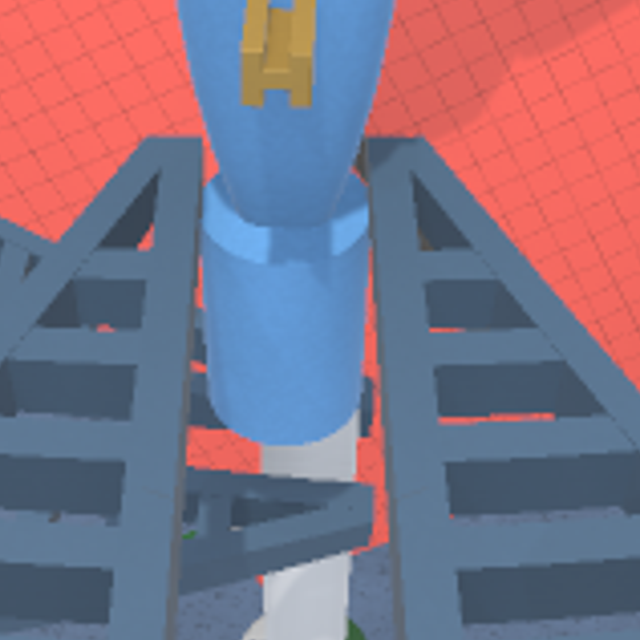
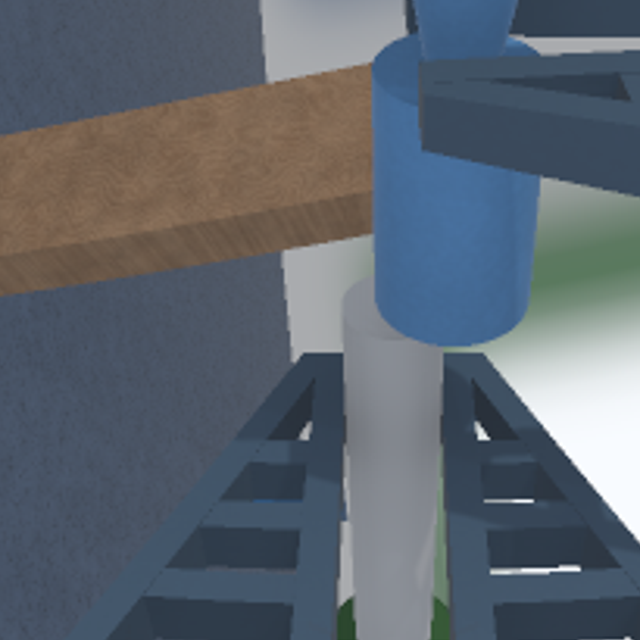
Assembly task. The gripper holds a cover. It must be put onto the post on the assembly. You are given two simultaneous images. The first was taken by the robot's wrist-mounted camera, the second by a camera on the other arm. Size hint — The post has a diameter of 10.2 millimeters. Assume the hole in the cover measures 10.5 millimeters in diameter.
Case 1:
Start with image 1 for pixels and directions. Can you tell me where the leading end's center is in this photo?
x=284, y=389
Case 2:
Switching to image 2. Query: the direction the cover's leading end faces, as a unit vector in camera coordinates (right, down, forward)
[0.00, 0.89, 0.46]
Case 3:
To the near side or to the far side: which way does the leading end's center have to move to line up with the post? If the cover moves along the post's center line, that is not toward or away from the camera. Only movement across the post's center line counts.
far side
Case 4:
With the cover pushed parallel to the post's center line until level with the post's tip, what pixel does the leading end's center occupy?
x=450, y=320
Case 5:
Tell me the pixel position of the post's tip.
x=393, y=305
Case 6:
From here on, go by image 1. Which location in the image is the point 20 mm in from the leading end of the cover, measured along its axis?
x=285, y=243
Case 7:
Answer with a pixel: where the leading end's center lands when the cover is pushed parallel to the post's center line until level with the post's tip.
x=284, y=408
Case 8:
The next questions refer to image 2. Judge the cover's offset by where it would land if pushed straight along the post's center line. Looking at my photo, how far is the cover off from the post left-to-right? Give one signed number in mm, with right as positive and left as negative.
+6 mm
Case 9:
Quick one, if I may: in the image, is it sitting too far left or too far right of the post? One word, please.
right
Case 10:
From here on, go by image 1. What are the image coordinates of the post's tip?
x=310, y=367
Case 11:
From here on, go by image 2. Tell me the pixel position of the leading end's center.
x=451, y=296
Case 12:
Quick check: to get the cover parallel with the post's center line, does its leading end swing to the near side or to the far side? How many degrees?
0.0°
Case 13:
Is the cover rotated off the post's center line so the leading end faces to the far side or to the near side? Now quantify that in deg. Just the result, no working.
0.0°
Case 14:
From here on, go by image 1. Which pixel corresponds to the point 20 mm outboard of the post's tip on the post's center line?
x=312, y=225
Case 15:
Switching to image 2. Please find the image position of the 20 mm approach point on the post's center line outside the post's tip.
x=393, y=130
